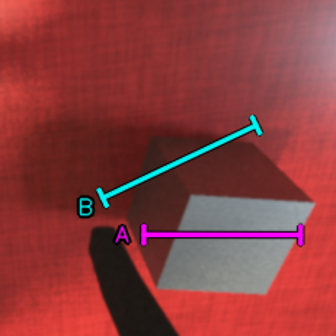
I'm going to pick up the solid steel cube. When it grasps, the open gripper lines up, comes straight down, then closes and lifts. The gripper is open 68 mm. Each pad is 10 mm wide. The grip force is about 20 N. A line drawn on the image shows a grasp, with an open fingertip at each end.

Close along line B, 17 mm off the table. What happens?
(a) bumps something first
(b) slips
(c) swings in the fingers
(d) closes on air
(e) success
b
